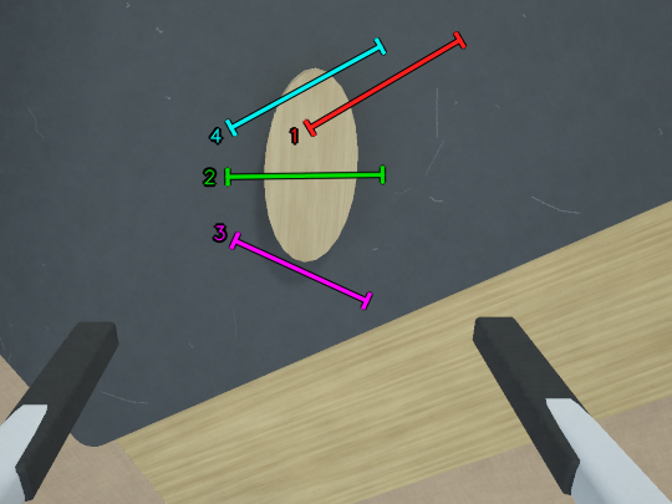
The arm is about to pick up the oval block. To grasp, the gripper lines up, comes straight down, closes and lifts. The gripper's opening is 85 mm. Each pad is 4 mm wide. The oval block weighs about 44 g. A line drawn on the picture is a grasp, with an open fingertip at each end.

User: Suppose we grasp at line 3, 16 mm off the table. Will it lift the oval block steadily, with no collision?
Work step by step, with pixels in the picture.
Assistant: Open fingertips: (234, 240) and (366, 300)
Way in: clear.
Between the pads: nothing. They close 4 mm to the side of it.
Answer: No
